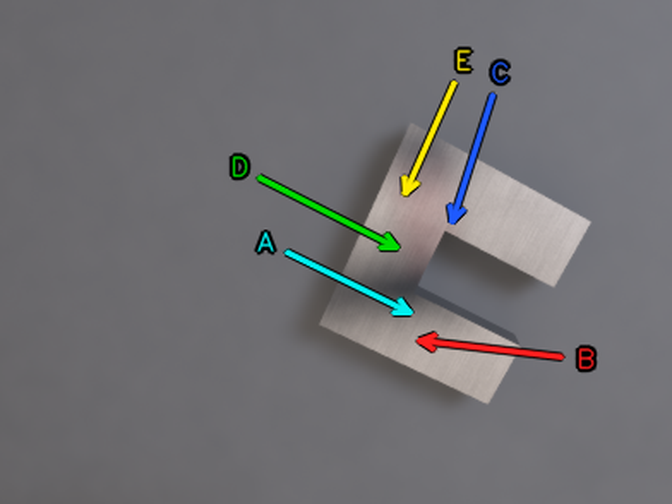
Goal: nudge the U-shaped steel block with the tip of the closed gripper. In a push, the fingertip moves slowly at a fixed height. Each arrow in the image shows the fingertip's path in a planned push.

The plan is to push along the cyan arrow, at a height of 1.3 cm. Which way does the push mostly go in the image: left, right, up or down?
right

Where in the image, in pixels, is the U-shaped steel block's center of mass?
(443, 266)

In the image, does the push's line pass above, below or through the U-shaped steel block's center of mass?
Below it

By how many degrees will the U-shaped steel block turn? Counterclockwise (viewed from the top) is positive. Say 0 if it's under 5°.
30
